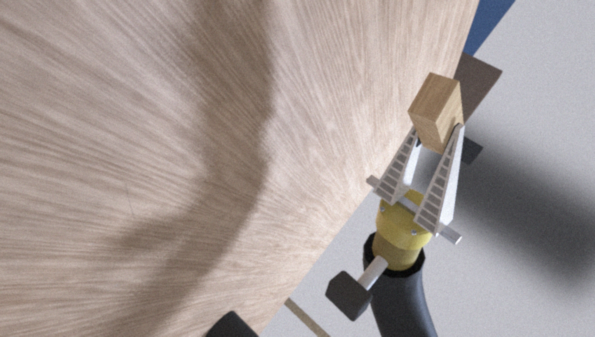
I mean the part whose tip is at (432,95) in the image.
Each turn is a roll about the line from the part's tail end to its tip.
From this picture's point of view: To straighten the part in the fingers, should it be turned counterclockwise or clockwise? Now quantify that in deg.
clockwise, 7 degrees
